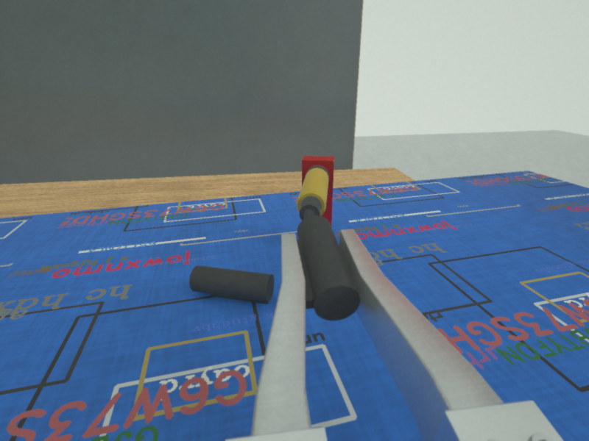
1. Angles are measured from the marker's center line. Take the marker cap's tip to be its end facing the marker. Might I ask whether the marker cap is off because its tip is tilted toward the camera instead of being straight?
Yes

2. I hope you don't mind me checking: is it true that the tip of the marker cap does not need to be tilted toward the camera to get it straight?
Yes

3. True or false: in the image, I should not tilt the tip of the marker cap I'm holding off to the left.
True

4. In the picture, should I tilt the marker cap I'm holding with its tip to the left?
No

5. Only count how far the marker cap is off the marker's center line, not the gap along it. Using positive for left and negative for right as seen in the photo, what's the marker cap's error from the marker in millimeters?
-3 mm

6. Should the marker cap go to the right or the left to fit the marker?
It should go to the left.

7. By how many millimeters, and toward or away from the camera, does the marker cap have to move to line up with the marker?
1 mm toward the camera.

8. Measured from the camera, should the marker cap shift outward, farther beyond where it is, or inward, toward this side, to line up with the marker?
Inward

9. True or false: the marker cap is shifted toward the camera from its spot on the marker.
False
